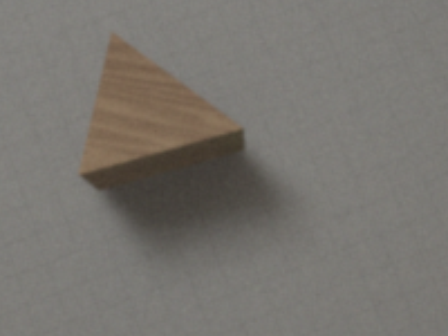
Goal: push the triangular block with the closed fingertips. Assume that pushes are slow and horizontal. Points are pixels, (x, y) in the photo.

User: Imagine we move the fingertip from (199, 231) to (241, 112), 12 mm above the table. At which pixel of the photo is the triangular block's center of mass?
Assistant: (151, 122)

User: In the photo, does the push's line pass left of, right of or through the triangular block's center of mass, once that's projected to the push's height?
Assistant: Right of it

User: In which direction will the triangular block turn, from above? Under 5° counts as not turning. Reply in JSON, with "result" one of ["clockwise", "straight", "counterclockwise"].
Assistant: {"result": "counterclockwise"}
